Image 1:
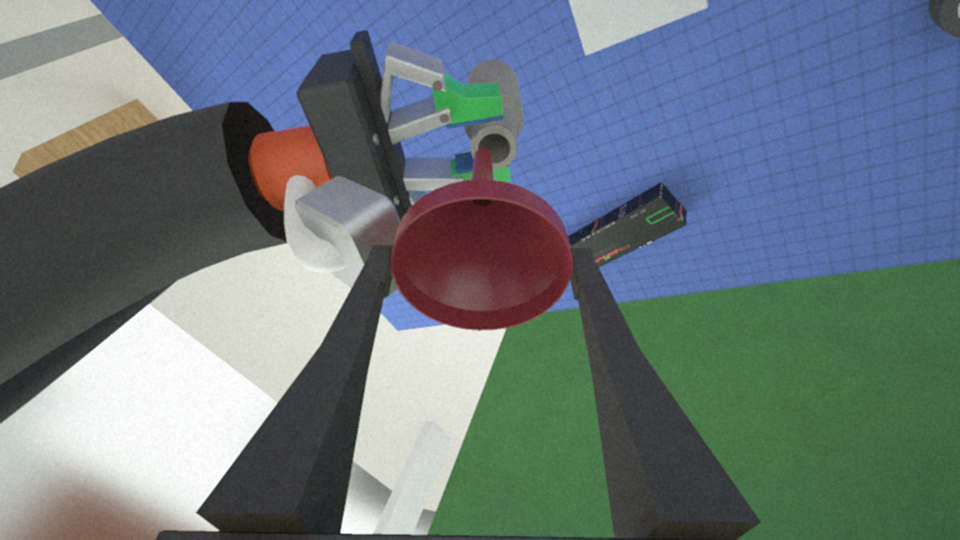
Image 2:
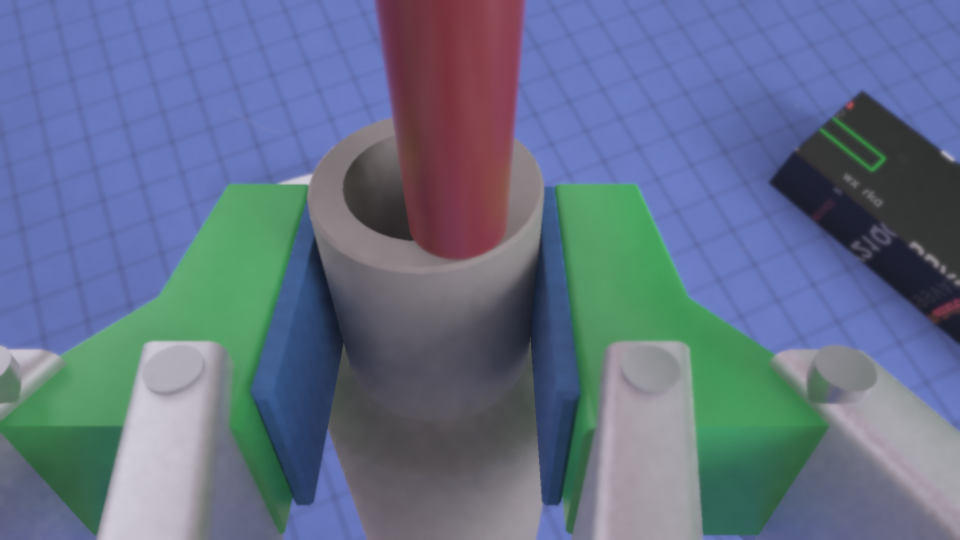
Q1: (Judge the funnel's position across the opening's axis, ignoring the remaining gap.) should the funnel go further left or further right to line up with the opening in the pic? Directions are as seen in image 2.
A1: further left

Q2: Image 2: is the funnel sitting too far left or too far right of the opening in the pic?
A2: too far right

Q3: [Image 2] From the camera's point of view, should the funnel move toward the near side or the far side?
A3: Toward the far side.

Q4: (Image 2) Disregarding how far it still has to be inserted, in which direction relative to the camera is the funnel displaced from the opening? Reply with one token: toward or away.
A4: toward
